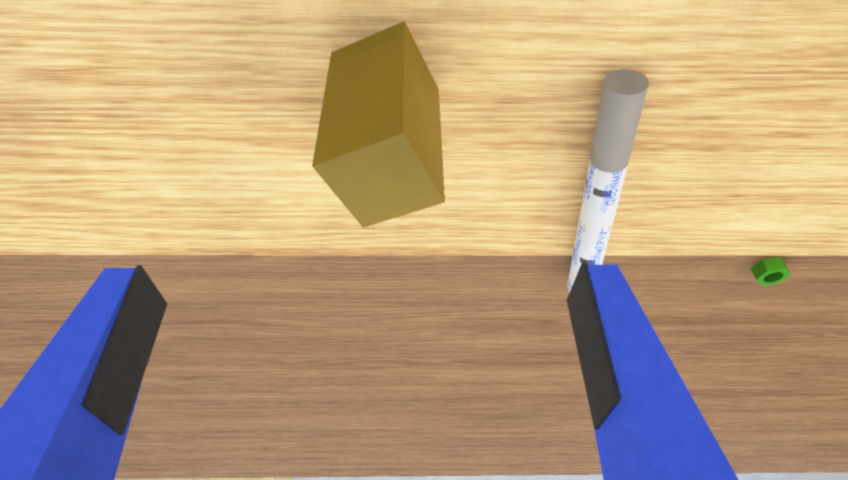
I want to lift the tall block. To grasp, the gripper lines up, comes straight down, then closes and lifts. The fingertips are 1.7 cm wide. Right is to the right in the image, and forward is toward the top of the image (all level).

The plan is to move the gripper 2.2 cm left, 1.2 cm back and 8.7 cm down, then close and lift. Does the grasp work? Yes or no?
Yes

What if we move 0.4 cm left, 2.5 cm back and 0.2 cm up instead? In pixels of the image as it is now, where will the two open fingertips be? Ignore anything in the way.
[175, 342] and [542, 339]

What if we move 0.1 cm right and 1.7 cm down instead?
[178, 232] and [564, 229]

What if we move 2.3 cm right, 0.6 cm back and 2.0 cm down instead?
[271, 235] and [637, 233]
